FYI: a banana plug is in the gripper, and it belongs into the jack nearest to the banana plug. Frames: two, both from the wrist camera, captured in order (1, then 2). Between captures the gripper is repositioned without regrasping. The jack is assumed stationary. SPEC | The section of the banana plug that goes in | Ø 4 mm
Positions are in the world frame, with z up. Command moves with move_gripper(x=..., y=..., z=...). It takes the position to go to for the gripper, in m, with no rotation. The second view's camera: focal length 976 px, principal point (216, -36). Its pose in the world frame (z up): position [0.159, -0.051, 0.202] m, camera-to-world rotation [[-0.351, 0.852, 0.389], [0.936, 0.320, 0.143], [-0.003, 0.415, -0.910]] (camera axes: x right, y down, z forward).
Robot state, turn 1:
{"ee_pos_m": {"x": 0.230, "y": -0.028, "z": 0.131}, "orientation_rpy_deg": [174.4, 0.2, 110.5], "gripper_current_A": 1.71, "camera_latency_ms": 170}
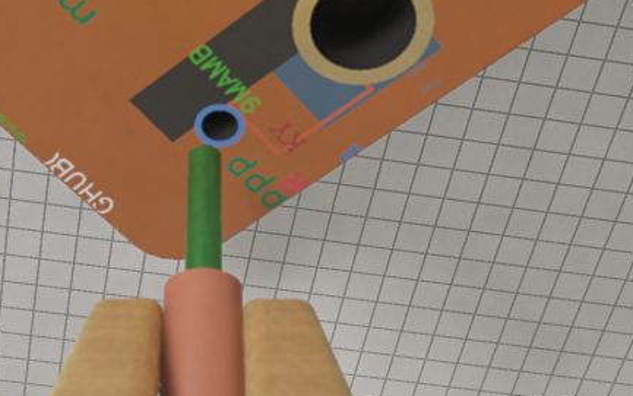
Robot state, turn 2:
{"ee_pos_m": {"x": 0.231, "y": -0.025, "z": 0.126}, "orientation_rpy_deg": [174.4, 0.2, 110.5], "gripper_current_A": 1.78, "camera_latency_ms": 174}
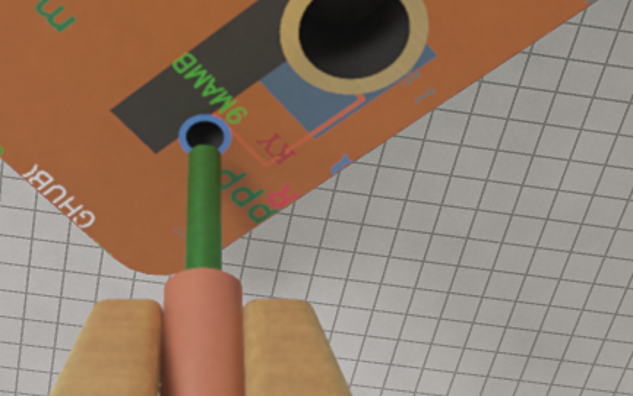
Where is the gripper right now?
{"x": 0.231, "y": -0.025, "z": 0.126}

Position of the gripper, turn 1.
{"x": 0.230, "y": -0.028, "z": 0.131}

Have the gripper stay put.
move_gripper(x=0.231, y=-0.025, z=0.126)
